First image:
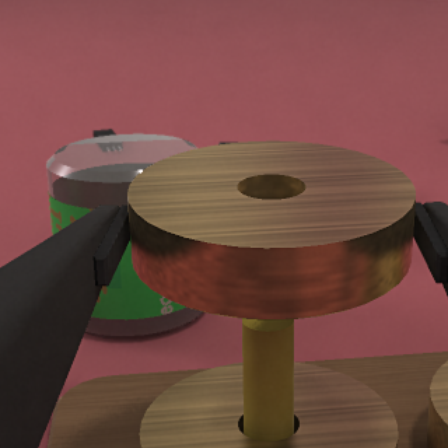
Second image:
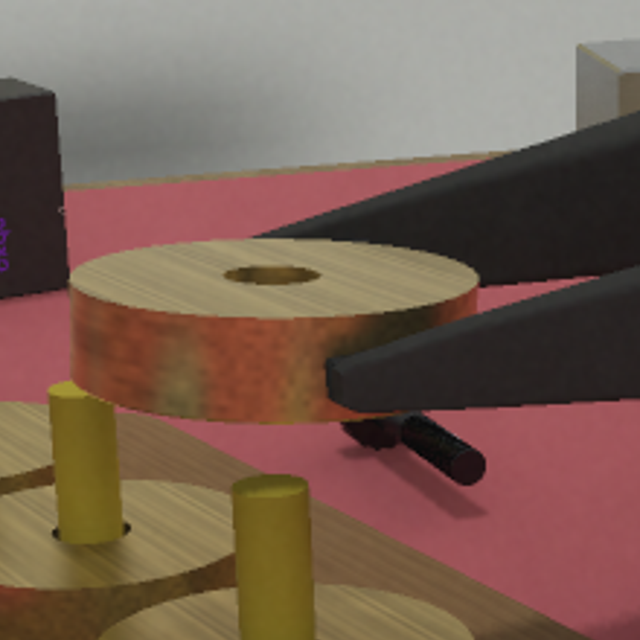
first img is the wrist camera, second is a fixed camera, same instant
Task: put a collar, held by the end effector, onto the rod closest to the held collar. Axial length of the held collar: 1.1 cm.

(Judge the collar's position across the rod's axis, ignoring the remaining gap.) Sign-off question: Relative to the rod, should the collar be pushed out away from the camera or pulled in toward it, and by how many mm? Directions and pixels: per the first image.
Out away from the camera, 1.0 mm

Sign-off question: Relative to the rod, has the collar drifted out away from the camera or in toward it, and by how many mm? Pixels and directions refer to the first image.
In toward the camera, 1.0 mm

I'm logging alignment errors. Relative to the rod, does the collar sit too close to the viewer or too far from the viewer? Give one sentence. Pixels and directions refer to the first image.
It sits too close to the viewer.

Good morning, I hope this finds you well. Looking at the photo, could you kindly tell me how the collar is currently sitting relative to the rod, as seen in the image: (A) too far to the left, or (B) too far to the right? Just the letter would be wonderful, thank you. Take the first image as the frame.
B

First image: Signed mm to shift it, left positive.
0.7 mm

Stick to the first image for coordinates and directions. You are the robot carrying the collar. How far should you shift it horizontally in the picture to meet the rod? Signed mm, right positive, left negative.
-0.7 mm

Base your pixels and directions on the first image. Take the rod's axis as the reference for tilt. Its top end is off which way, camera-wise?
Toward the camera.

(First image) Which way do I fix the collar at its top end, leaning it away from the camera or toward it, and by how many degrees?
Away from the camera, 4°
